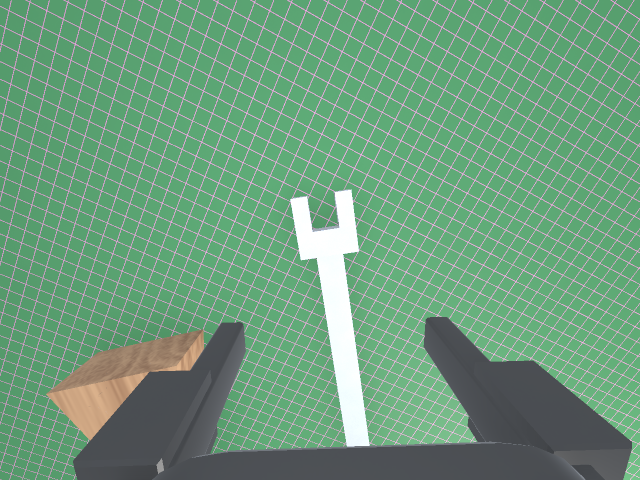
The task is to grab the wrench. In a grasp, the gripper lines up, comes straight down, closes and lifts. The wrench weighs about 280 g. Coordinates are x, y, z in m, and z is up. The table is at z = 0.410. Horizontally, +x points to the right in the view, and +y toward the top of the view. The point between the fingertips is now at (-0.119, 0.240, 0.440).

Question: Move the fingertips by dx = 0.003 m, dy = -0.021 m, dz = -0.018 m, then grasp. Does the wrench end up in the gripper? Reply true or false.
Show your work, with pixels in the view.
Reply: Open fingertips: (258, 350) and (414, 345)
Their height above the table: 0.012 m
Way in: clear.
Between the pads: nothing. They close 0.003 m short of it.
Answer: false
